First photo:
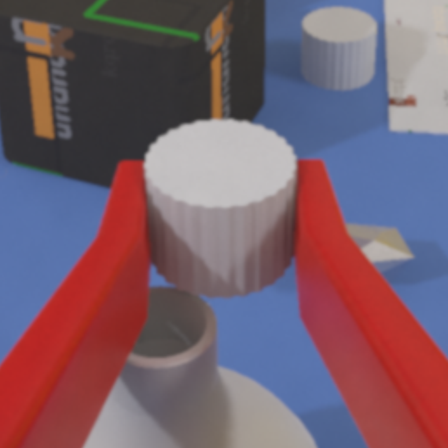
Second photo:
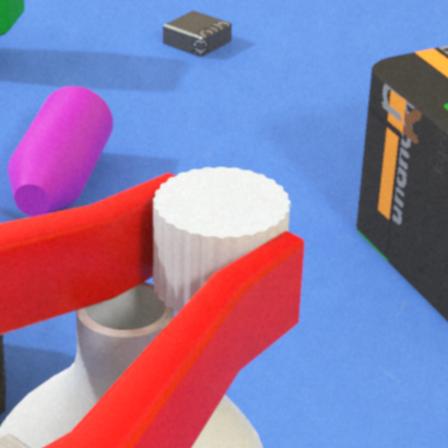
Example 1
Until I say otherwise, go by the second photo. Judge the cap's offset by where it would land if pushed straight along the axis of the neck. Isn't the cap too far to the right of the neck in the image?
Yes
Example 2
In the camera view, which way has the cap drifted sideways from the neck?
To the right
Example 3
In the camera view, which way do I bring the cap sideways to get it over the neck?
To the left
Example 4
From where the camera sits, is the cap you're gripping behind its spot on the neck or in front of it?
Behind
